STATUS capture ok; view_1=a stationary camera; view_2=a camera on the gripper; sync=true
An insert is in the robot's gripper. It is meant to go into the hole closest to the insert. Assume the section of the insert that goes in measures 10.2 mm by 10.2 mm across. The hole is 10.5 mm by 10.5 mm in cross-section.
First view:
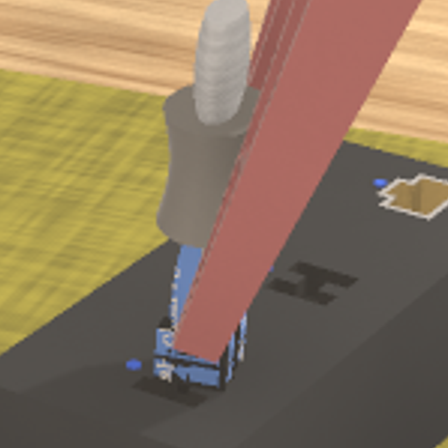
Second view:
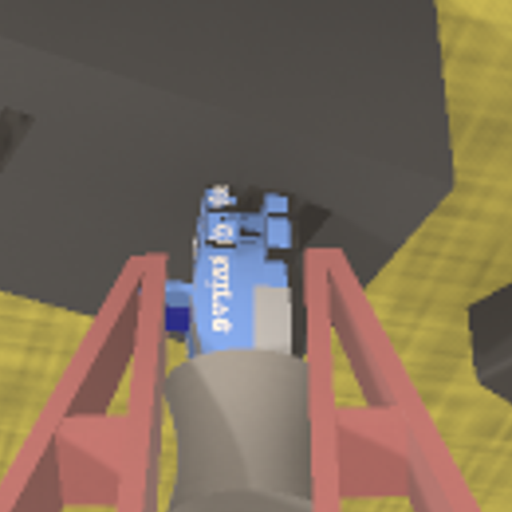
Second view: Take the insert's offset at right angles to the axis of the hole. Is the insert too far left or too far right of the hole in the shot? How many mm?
Left, 3 mm
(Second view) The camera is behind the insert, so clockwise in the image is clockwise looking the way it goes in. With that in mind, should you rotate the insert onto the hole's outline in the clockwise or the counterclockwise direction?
Rotate it in the clockwise direction.
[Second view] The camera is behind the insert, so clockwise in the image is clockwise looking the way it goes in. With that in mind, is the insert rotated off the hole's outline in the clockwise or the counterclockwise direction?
It's rotated off in the counterclockwise direction.
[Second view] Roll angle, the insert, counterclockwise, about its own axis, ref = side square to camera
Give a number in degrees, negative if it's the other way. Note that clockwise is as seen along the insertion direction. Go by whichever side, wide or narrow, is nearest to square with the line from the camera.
-11
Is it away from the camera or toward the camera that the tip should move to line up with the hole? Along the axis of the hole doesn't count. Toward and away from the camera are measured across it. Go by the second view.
Away
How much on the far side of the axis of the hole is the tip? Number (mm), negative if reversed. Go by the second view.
-2
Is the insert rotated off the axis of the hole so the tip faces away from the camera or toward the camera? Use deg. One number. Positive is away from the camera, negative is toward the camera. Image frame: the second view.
2
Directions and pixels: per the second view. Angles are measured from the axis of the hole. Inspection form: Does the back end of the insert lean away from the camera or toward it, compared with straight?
The back end leans 2° toward the camera.
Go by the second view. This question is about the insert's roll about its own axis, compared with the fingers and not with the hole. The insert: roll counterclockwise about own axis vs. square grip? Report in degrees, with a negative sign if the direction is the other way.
-12
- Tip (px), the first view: (198, 369)
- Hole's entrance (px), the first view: (182, 382)
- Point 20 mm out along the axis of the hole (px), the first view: (186, 253)
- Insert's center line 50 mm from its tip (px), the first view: (223, 39)
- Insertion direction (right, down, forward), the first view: [0.00, 0.86, 0.52]
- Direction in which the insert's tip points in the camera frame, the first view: [-0.04, 0.84, 0.54]
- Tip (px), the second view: (243, 216)
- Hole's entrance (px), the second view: (271, 224)
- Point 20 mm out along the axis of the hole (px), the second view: (274, 373)
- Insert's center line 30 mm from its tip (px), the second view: (249, 442)
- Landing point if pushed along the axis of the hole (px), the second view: (243, 213)
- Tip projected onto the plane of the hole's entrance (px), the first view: (198, 371)
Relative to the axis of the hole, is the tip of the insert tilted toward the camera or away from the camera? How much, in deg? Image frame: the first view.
Away, 1 degree
